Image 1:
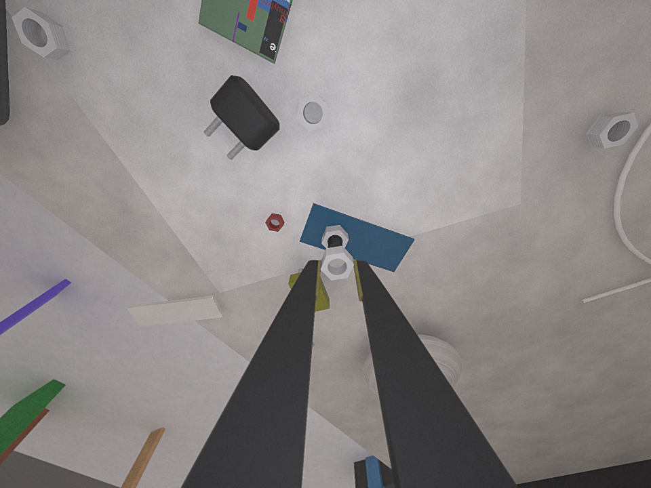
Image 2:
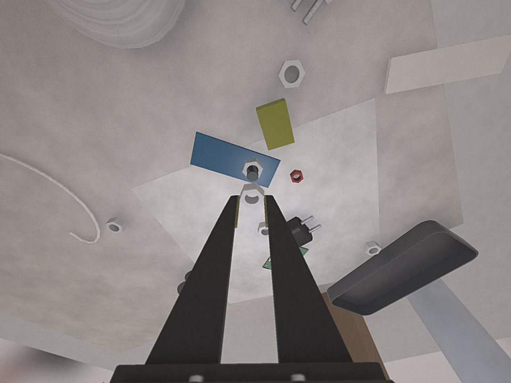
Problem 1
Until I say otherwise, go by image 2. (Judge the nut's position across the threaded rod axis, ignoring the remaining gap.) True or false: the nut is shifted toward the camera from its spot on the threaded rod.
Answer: False

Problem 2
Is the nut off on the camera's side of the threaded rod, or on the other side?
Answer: the other side
